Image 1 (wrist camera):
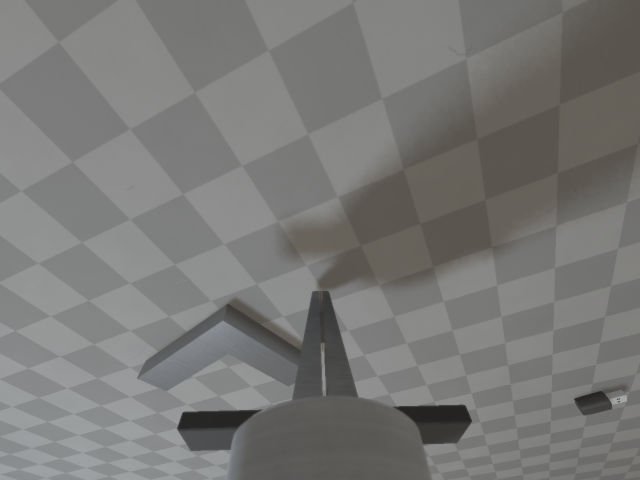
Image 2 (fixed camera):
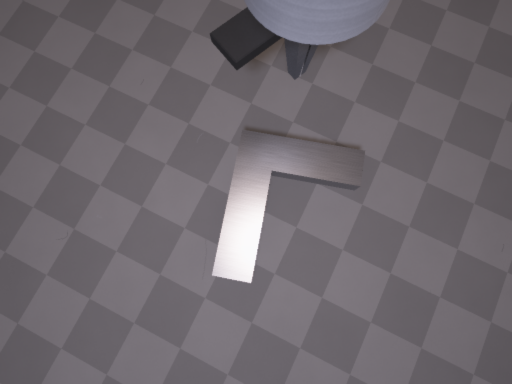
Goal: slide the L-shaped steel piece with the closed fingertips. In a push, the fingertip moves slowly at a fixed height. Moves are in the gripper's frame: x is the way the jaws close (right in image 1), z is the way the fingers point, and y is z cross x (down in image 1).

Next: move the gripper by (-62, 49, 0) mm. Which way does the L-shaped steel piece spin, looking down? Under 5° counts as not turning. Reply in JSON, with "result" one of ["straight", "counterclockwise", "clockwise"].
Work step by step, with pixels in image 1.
The push goes from (320, 294) to (219, 352).
In image 1, it goes mostly left.
The center of mass is at (224, 352).
The push's line passes through the center of mass.
Pushing left, through the center of mass, slides it with almost no turn.
Answer: {"result": "straight"}
